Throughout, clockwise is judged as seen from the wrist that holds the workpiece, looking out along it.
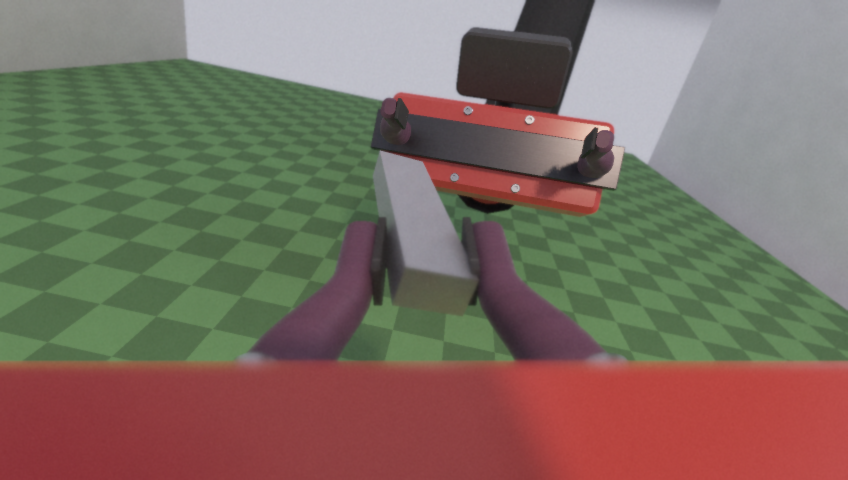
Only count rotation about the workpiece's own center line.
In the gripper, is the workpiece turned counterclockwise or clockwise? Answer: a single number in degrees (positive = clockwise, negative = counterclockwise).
18
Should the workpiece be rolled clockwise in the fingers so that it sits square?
no
